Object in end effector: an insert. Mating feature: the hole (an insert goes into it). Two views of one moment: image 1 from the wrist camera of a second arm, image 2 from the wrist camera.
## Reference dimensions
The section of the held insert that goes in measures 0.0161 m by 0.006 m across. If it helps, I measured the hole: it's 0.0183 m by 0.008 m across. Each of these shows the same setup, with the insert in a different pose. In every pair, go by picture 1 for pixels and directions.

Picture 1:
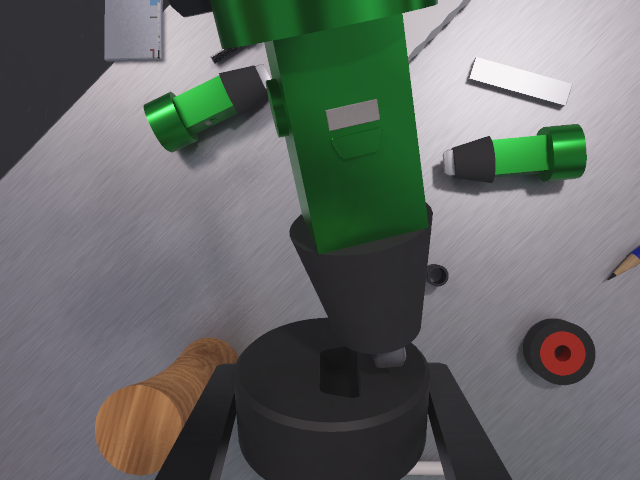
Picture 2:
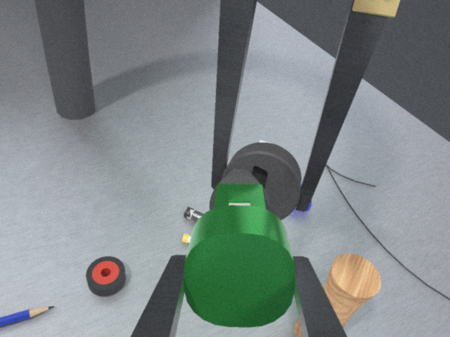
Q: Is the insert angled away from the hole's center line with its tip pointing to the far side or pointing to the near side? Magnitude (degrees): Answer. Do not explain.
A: far side, 4°
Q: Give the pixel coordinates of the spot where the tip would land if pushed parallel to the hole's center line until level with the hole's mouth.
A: (381, 370)

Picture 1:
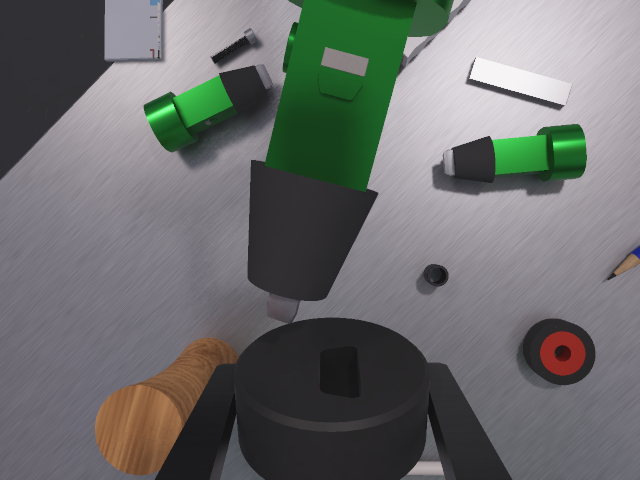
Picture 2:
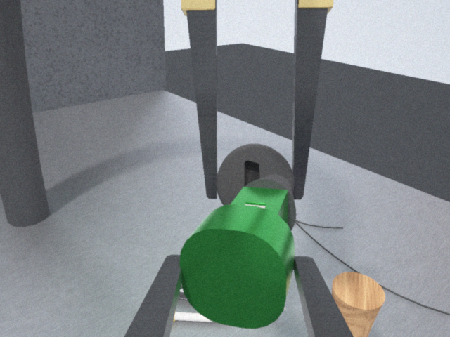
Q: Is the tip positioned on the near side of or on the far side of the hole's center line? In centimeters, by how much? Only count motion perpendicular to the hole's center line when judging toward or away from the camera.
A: far side, 0.4 cm
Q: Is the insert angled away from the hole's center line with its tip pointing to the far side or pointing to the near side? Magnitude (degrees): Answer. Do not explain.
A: near side, 10°
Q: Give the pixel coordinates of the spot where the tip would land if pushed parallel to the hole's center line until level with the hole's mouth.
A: (283, 360)
